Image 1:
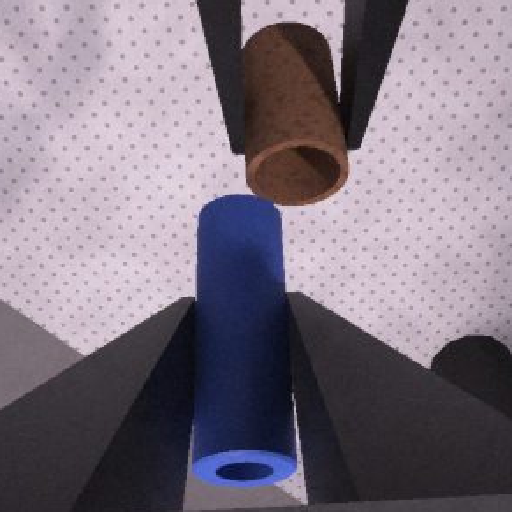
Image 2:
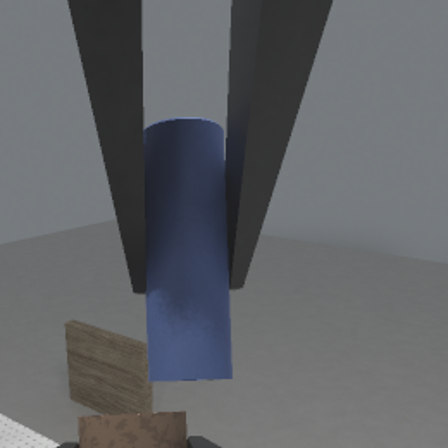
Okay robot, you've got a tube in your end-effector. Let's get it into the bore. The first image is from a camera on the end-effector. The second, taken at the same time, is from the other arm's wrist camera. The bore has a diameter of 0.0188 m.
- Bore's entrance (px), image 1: (297, 175)
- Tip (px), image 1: (239, 220)
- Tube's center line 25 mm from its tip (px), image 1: (241, 319)
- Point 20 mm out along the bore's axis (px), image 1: (305, 251)
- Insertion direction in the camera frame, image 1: [-0.04, -0.81, 0.58]
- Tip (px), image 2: (190, 380)
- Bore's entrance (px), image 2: (131, 413)
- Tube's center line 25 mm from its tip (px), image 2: (186, 267)
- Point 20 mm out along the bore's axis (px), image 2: (127, 319)
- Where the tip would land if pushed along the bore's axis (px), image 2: (192, 410)
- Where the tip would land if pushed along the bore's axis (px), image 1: (238, 196)
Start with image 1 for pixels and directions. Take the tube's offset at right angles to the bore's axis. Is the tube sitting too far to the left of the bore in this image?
Yes
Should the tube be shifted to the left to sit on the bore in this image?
No
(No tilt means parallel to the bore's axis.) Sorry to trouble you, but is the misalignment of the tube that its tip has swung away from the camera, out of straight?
Yes
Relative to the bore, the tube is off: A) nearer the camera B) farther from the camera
B
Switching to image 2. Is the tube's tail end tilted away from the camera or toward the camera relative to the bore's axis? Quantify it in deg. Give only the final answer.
Toward, 1°
